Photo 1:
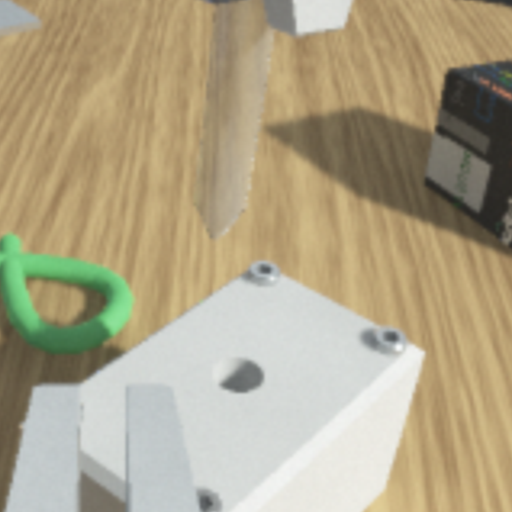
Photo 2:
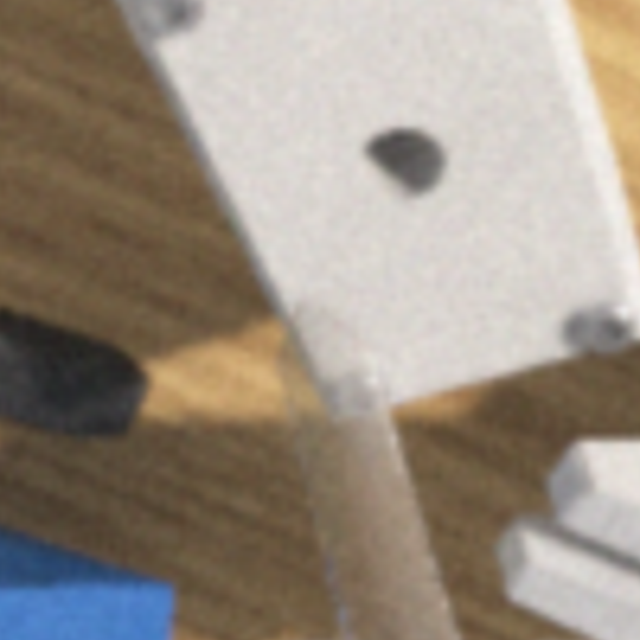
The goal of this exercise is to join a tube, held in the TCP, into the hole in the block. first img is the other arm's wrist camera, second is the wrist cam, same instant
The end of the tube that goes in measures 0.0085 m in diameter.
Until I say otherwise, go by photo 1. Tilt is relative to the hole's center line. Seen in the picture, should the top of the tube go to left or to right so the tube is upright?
left

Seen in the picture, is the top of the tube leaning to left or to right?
right

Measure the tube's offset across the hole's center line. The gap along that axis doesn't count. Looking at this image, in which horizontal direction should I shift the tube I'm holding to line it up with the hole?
To the right.

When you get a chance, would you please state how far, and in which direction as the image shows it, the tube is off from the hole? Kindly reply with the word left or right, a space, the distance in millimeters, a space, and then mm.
left 6 mm

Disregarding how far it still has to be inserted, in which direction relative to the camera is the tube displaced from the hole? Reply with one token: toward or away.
away

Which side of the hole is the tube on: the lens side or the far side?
the far side

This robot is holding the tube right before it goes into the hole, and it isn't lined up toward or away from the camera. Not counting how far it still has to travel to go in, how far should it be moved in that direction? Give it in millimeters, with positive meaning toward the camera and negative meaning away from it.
+8 mm

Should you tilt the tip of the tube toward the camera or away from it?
toward

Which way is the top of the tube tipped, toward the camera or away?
toward
